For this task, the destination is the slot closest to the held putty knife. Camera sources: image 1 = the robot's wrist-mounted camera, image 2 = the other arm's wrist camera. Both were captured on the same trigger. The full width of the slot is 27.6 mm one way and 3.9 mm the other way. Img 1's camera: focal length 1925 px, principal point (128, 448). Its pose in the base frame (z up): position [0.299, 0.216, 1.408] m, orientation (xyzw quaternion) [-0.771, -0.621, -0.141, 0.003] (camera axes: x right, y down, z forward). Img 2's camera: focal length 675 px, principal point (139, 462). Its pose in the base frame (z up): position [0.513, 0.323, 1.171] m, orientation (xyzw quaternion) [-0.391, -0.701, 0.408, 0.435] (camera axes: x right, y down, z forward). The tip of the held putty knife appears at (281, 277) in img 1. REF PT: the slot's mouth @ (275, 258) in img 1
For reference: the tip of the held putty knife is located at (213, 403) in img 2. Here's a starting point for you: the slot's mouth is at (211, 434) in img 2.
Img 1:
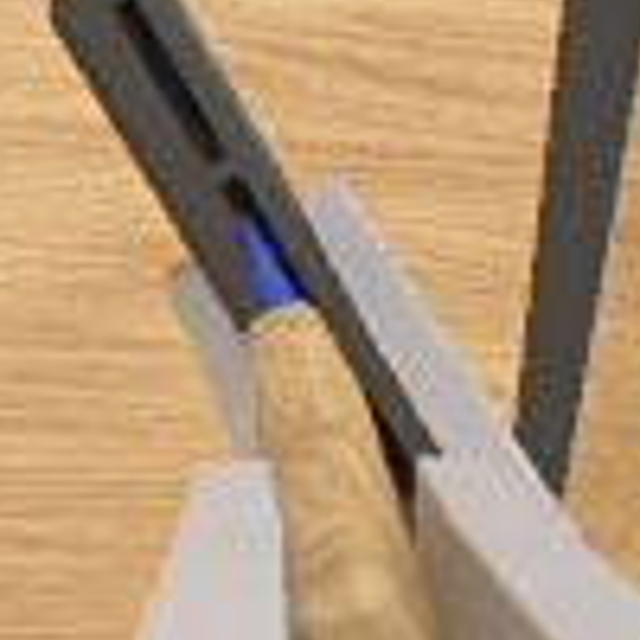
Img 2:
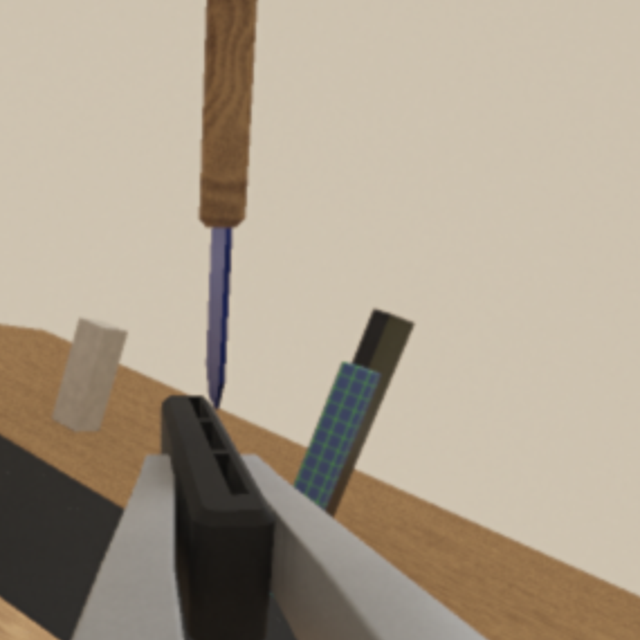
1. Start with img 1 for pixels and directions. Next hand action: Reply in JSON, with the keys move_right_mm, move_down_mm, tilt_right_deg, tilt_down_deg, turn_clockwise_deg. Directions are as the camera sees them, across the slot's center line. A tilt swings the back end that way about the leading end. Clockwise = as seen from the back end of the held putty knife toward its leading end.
{"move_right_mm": -0.4, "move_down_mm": -0.6, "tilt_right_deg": 0, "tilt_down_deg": 0, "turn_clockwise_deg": 0}
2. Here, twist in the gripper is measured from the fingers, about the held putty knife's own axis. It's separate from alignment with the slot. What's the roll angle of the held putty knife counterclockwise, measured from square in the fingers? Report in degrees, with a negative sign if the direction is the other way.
+31
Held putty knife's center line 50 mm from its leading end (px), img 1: (305, 379)
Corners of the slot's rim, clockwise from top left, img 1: (217, 186), (240, 173), (332, 328), (309, 341)
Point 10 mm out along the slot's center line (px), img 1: (278, 274)
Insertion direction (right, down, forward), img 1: [0.02, -0.33, 0.94]
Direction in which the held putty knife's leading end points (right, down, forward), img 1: [0.02, -0.33, 0.94]
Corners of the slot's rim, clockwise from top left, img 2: (198, 421), (212, 421), (227, 450), (211, 450)
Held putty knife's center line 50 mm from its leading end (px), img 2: (222, 199)
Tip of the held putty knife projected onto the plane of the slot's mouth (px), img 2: (212, 435)
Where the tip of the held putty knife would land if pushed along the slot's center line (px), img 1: (277, 262)
